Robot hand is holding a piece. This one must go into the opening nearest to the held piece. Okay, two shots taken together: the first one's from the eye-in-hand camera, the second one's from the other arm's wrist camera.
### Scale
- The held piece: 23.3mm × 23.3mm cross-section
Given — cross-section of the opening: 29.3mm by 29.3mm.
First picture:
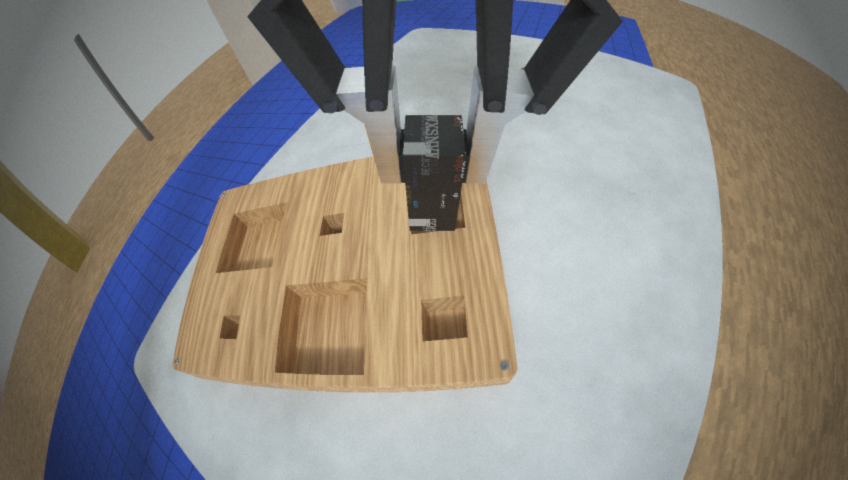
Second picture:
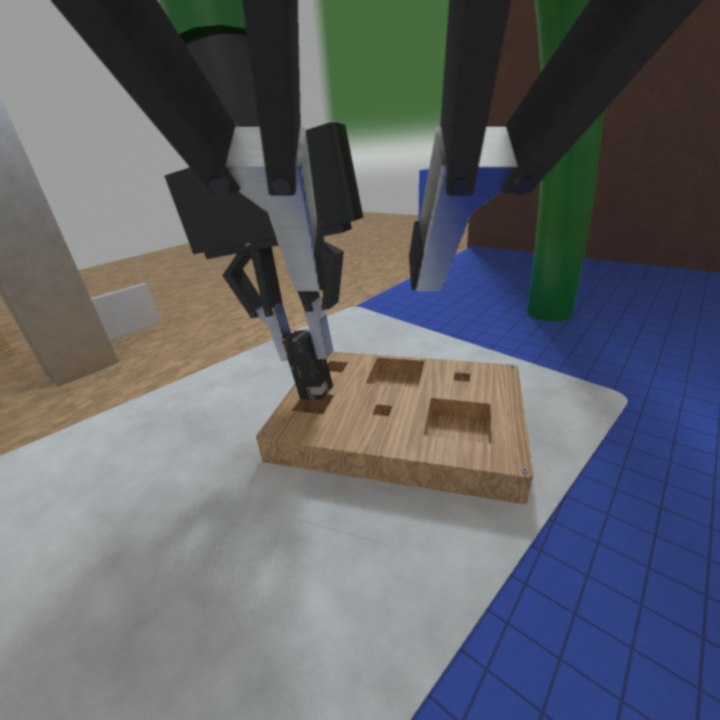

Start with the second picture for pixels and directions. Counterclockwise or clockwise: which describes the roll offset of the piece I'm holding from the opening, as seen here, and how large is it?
Clockwise, 3°.
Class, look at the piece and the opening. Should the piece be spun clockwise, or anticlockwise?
anticlockwise
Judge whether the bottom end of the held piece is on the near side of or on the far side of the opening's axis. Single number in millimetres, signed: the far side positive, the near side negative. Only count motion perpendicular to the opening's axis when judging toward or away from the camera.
5
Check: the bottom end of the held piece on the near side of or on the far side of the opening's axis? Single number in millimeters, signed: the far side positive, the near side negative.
5
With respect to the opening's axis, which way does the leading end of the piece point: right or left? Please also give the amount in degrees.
right, 6 degrees
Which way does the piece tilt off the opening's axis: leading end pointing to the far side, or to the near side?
near side
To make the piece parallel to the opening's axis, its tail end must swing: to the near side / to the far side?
near side
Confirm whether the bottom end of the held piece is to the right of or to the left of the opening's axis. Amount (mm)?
right, 4 mm
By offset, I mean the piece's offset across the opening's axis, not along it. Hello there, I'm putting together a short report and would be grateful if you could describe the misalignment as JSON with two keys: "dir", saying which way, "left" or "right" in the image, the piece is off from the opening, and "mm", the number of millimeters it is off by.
{"dir": "right", "mm": 4}
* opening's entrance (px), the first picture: x=436, y=209
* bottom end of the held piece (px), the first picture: x=432, y=211
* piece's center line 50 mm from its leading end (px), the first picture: x=433, y=144
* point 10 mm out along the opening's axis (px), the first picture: x=433, y=198
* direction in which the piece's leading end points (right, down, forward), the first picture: [0.00, 0.46, 0.89]
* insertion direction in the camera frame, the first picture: [0.17, 0.52, 0.84]
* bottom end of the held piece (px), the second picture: x=317, y=392
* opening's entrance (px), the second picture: x=313, y=402
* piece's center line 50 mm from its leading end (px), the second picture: x=302, y=341
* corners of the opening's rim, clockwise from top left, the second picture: x=304, y=391, x=334, y=394, x=323, y=414, x=291, y=410
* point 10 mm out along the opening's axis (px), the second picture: x=312, y=393
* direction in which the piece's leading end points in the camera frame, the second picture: [0.21, 0.90, 0.38]
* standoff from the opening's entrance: 6 mm
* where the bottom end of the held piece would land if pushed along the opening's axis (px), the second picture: x=318, y=398
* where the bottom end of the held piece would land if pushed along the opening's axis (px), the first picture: x=433, y=218
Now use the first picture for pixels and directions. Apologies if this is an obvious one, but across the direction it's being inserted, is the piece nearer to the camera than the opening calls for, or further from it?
nearer
